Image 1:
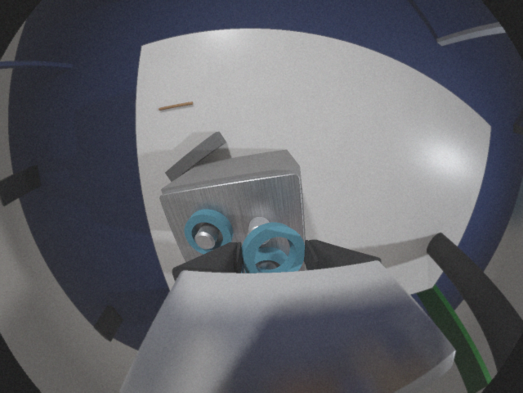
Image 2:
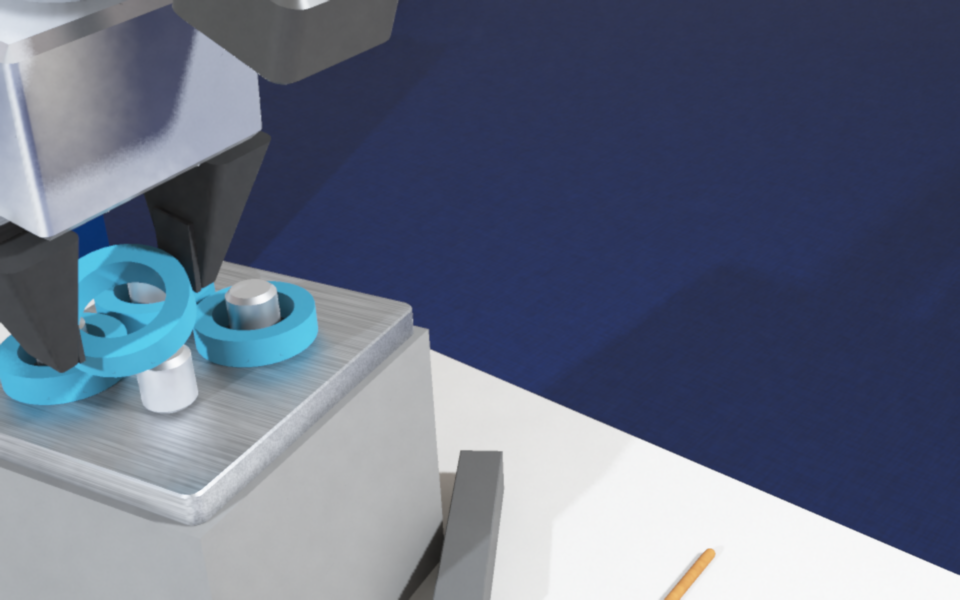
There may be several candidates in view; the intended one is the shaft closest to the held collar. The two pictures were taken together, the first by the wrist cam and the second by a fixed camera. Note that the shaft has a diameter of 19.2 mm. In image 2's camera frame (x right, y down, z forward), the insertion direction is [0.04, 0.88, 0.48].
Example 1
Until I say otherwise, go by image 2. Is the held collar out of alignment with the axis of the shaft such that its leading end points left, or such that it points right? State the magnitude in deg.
6° right

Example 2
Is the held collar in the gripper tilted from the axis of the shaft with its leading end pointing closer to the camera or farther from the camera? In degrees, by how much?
23° farther

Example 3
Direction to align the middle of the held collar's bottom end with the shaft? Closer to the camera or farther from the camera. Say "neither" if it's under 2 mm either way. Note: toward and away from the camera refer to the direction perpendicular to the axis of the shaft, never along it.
farther
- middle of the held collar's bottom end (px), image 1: (270, 251)
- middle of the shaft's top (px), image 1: (258, 237)
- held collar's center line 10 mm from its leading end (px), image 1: (275, 257)
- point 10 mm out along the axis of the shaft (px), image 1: (258, 244)
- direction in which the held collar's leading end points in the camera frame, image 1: [-0.28, -0.10, 0.96]
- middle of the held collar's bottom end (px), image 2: (126, 319)
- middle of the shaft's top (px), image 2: (161, 351)
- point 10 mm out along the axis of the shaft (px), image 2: (156, 326)
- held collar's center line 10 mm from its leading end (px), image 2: (118, 301)
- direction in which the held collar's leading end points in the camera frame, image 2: [0.02, 0.61, 0.79]
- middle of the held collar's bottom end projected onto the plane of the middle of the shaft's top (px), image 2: (135, 363)
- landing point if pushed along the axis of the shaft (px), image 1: (270, 238)

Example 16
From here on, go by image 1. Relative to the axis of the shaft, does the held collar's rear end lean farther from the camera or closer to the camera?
closer

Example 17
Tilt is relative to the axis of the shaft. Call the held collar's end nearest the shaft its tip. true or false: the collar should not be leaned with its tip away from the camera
true
